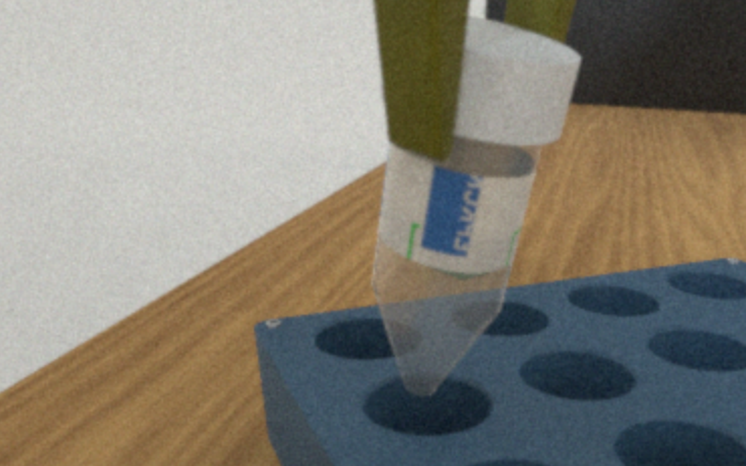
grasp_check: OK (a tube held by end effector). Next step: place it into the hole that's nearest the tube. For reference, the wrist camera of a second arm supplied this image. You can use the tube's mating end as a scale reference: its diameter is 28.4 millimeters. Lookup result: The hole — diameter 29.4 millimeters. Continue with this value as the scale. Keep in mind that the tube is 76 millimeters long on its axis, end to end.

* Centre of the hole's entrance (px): (428, 401)
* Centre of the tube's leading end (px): (419, 387)
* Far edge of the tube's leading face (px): (419, 378)
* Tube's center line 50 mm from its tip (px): (458, 179)
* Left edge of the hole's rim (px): (364, 401)
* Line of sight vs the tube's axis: 56°
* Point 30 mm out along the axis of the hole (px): (428, 275)
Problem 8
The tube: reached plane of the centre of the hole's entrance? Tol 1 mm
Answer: Yes
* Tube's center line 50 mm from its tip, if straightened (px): (418, 166)
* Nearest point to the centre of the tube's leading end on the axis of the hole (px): (428, 398)
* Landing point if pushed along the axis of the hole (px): (419, 390)
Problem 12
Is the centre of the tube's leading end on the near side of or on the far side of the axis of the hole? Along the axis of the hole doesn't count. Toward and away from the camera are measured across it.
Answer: Far side
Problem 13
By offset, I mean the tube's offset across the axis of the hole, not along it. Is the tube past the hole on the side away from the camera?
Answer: Yes
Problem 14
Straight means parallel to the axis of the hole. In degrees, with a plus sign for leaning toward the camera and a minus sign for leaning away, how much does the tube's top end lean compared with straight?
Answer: +8°
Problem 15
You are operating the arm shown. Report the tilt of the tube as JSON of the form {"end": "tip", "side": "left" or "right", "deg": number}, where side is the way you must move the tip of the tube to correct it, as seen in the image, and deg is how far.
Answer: {"end": "tip", "side": "right", "deg": 9}
